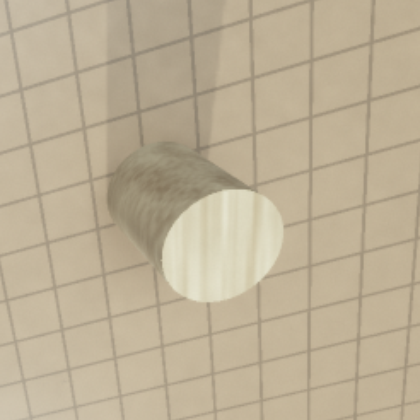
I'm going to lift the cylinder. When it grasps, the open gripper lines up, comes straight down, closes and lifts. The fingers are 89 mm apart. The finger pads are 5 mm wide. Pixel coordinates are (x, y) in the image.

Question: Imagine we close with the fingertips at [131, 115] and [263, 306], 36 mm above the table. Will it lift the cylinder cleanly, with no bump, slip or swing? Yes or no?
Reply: Yes
